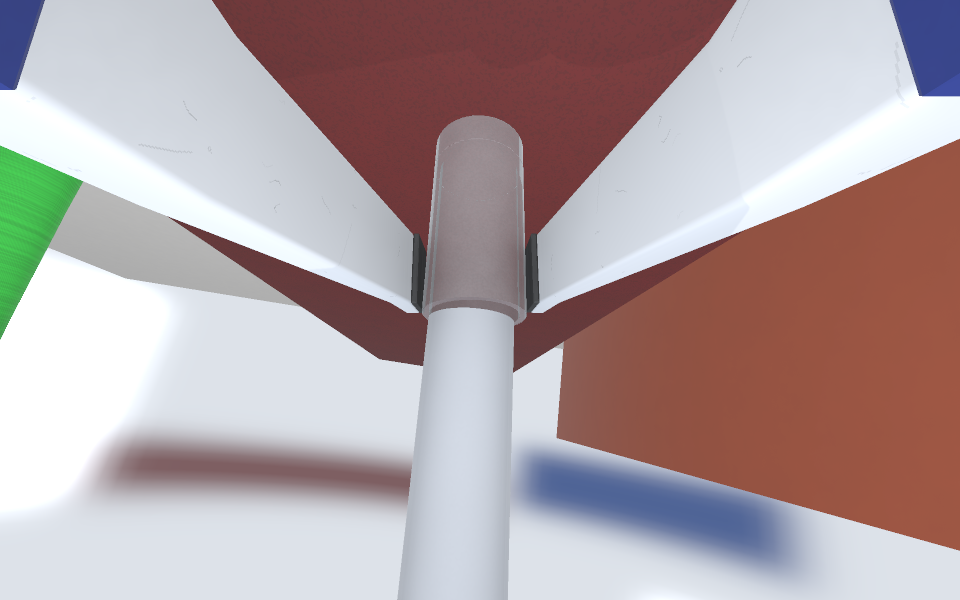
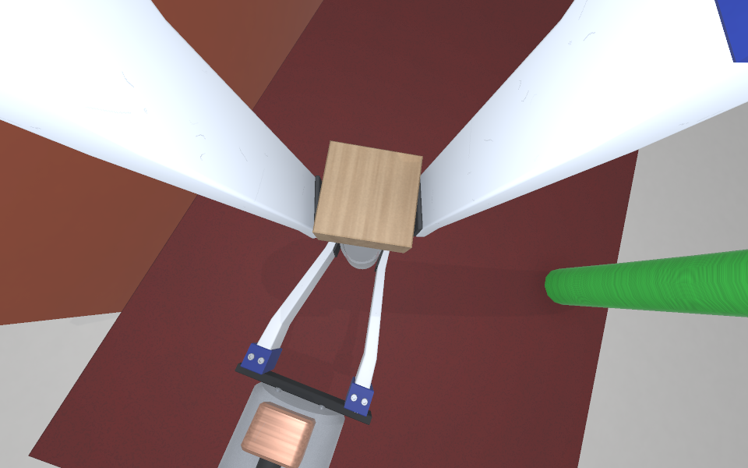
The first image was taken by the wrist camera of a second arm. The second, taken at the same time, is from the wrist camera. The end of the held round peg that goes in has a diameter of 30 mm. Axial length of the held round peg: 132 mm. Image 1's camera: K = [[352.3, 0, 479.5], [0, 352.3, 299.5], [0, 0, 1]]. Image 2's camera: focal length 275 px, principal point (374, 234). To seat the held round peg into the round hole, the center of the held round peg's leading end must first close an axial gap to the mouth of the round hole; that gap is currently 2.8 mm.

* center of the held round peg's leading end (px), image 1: (471, 321)
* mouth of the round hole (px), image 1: (474, 315)
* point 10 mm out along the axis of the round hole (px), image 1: (473, 343)
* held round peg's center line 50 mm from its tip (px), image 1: (460, 480)
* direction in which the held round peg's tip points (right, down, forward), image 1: [0.06, -0.94, 0.34]
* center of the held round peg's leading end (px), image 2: (361, 244)
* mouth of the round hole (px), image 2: (361, 242)
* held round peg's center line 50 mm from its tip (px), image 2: (363, 233)
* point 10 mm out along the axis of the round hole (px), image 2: (361, 240)
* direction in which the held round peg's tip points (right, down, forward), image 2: [-0.07, 0.19, 0.98]
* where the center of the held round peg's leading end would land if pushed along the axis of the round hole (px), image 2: (361, 244)
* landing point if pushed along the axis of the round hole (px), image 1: (471, 313)

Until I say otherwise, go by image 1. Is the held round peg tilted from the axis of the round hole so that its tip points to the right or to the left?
right

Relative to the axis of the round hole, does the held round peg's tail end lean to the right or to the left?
left

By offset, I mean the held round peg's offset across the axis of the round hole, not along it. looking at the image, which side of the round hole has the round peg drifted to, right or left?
left
